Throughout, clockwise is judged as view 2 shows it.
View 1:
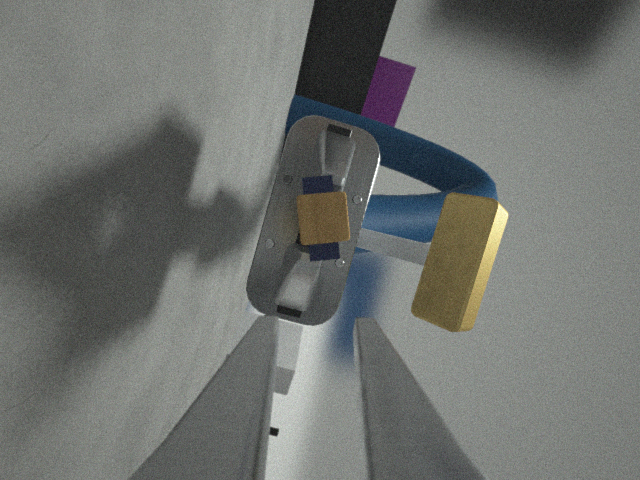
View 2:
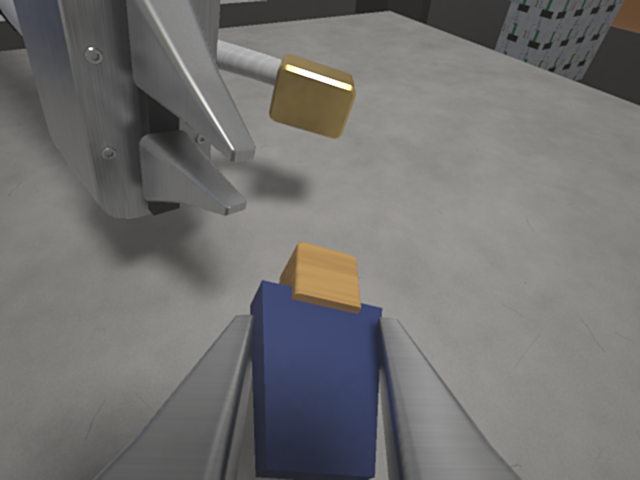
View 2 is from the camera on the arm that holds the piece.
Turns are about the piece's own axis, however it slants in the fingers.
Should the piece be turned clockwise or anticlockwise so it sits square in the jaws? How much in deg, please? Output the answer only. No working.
anticlockwise, 21°
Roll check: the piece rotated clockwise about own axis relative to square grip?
yes
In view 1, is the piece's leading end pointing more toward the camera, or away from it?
toward
